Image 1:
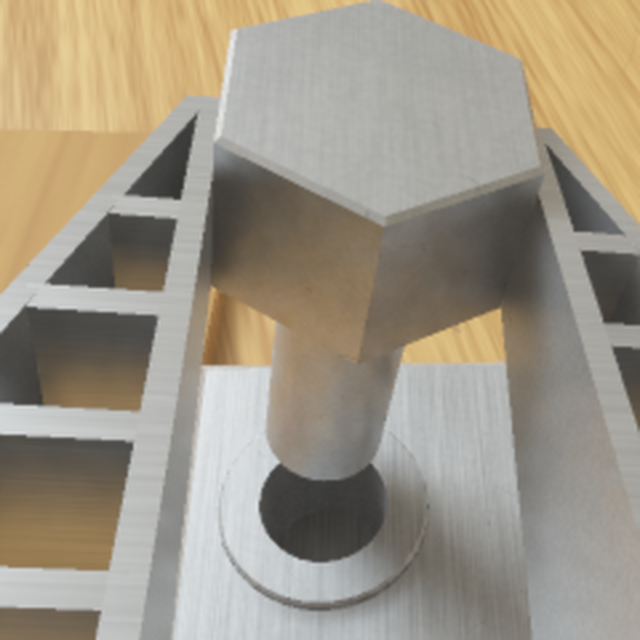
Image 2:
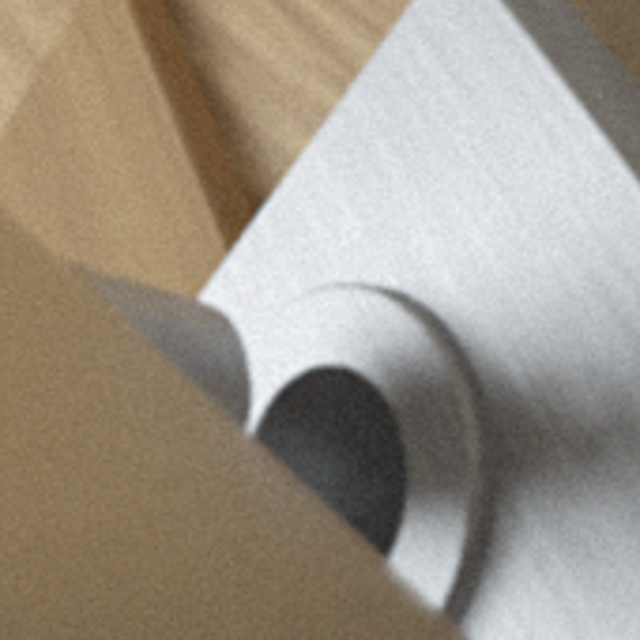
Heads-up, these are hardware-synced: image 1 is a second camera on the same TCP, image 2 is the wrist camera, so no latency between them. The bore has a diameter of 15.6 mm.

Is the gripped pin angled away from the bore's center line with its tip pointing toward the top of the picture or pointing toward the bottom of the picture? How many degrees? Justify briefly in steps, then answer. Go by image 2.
Tip at [195, 414]
10 mm back along its center line: [59, 377]
If it were straight, that would be at [49, 396]
The difference has a component of 20.1 px toward the top of the picture
At about 16.37 px/mm, that's 20.1 / 16.37 = 1.2 mm
Its back end leans asin(1.2 / 10) = 7° that way, so its tip points toward the bottom of the picture
Answer: 7 degrees down
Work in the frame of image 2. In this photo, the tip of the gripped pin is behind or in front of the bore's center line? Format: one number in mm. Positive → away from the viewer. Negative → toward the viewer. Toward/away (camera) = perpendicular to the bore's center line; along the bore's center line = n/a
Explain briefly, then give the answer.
Image 2: tip at [195, 414], bore at [317, 488]
Image 1: tip at [322, 437], bore at [323, 501]
Let g be the gap along the axis, d the offset away from image 2's camera, and s the offset downward in image 2
s ≈ -3.6 mm
In image 2 it looks 7.3 mm out along the axis: 0.8 g + 0.6 d + 0.01 s = 7.3
In image 1 it looks 0.7 mm across the axis (right is positive): -0.65 d - 0.76 s = 0.7
Solving: g = 6.8 mm, d = 3.1 mm
Answer: 3.1
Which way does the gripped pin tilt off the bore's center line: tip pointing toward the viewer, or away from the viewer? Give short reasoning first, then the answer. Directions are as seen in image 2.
If it were straight, the gripped pin would be seen about 57° from end-on
It's seen about 53° from end-on
Its back end leans 57 - 53 = 4° toward the viewer, so its tip points away from the viewer
Answer: Away
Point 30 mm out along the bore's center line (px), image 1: [309, 357]
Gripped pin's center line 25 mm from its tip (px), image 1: [345, 301]
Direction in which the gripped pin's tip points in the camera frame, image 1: [-0.13, 0.69, 0.71]
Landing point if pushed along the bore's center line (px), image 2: [290, 426]
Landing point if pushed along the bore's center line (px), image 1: [325, 465]
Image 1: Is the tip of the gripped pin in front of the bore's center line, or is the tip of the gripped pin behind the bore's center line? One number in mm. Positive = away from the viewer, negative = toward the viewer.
4.8
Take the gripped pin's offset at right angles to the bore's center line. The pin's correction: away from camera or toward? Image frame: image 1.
Toward the camera.
